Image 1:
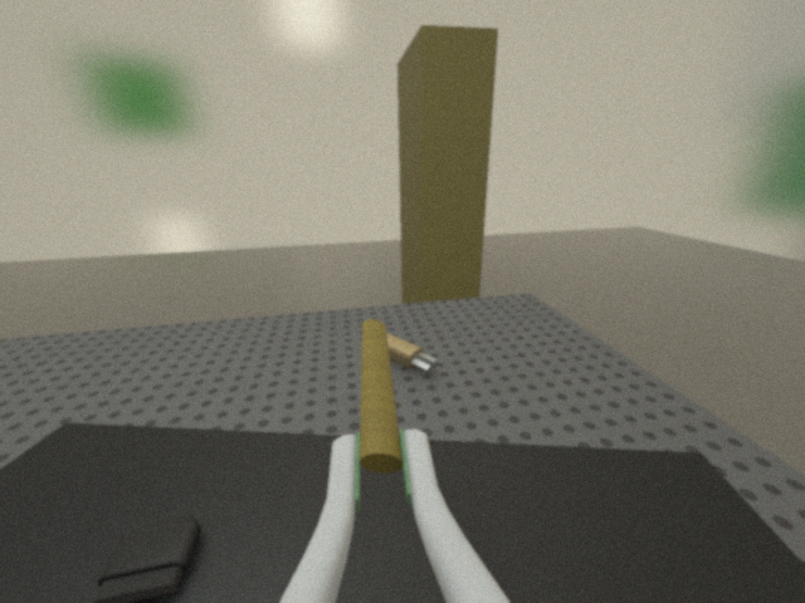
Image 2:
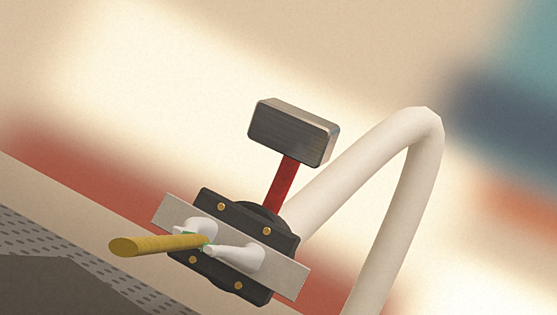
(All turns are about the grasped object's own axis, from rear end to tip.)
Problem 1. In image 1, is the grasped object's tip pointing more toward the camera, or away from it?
Away

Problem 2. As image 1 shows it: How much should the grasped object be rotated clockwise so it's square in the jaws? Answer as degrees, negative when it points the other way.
-18

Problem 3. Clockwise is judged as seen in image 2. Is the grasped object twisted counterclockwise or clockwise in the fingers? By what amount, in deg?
Counterclockwise, 18 degrees

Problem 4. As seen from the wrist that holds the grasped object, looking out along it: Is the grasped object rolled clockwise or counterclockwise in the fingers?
Clockwise
